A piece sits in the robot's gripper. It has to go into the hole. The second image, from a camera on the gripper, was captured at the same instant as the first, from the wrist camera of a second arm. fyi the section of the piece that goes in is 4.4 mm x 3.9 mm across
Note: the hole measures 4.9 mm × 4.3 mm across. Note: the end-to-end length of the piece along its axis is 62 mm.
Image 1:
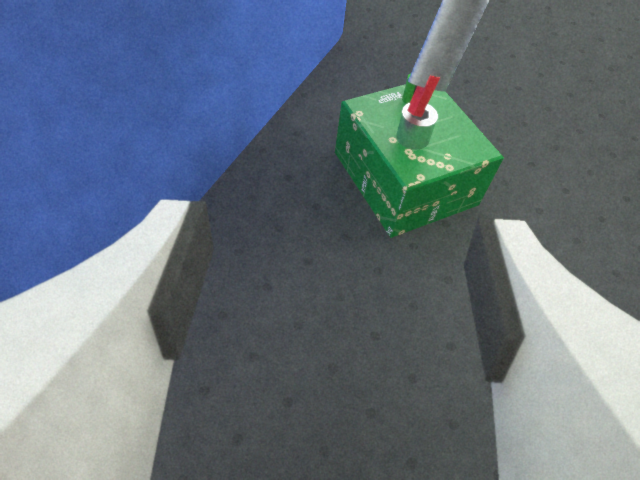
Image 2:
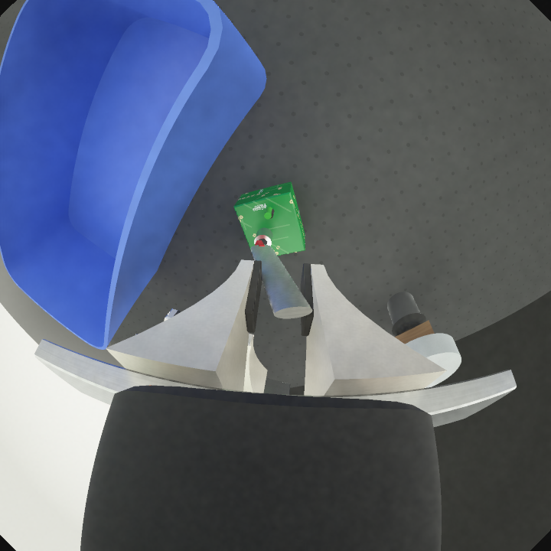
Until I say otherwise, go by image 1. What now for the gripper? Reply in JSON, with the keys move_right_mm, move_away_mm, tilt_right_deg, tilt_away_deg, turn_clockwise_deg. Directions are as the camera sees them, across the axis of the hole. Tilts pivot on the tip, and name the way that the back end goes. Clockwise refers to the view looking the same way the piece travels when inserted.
{"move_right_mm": 1.3, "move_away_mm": 1.1, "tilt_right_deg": -8, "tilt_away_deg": -20, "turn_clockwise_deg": -18}
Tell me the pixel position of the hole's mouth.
(420, 113)
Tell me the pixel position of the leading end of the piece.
(414, 112)
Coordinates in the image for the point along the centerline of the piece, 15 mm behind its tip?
(443, 50)
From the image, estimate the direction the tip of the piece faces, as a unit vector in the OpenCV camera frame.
[-0.30, 0.75, 0.59]
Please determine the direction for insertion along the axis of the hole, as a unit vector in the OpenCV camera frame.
[-0.07, 0.57, 0.82]
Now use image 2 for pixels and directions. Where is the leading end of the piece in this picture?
(259, 244)
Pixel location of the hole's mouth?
(262, 242)
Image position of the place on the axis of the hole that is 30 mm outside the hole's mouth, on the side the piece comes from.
(252, 281)
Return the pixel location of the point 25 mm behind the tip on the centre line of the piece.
(267, 261)
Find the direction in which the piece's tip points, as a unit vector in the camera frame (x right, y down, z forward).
[-0.19, -0.39, 0.90]
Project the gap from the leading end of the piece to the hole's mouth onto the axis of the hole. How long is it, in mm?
0.9 mm
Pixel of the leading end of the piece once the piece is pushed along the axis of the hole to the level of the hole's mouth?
(259, 243)
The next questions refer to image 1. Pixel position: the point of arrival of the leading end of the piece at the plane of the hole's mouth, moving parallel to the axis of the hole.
(413, 115)
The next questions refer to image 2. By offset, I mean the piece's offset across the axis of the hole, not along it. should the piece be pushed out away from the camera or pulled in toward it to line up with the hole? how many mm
pulled in toward the camera, 0.9 mm
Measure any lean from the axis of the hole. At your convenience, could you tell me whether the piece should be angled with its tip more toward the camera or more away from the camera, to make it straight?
Toward
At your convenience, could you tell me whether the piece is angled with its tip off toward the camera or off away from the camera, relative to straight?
Away
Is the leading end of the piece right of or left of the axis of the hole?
left
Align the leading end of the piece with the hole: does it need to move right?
yes
